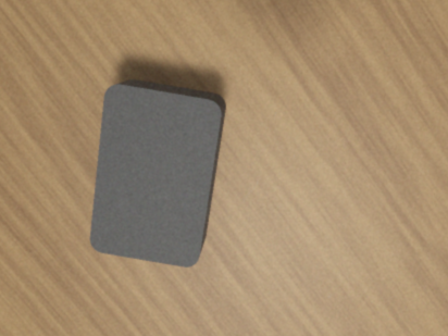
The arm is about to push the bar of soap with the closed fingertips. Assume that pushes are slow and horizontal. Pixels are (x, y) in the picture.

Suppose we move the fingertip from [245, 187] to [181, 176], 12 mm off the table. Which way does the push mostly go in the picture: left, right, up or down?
left

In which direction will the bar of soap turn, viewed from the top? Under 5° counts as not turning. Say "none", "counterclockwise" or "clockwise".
none
